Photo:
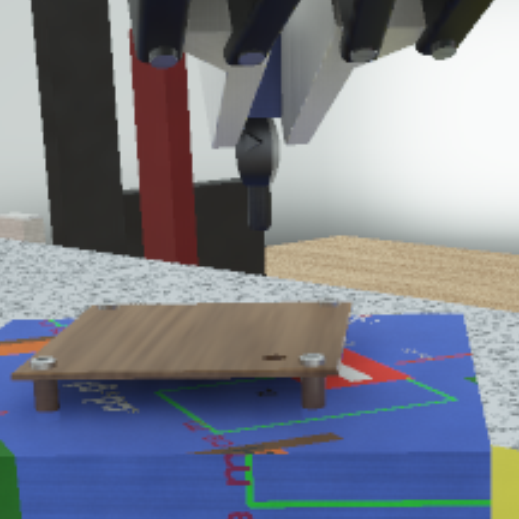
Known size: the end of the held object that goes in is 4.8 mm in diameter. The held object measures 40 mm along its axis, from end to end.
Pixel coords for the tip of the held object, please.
[259, 229]

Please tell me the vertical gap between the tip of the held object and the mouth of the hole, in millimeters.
26.2

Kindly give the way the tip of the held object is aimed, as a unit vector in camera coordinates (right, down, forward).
[0.00, 0.94, 0.33]

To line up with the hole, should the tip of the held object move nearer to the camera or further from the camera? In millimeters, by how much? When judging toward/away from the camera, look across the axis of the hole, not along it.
Unclear from this view: somewhere between 7.0 mm nearer and 3.0 mm further. A closer look or another angle would help.

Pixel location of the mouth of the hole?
[274, 357]

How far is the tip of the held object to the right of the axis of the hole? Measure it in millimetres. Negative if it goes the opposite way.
-1.9

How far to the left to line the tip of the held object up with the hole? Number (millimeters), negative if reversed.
-1.9

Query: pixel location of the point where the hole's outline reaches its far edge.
[274, 355]

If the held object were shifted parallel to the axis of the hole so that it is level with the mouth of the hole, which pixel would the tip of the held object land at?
[265, 355]

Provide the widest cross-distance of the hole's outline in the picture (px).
25

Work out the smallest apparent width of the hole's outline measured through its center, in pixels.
5

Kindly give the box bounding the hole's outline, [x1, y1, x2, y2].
[261, 354, 287, 360]

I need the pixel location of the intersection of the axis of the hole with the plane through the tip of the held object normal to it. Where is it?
[269, 230]

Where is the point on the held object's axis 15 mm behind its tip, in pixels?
[258, 153]

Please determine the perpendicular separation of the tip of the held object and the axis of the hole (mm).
2.9
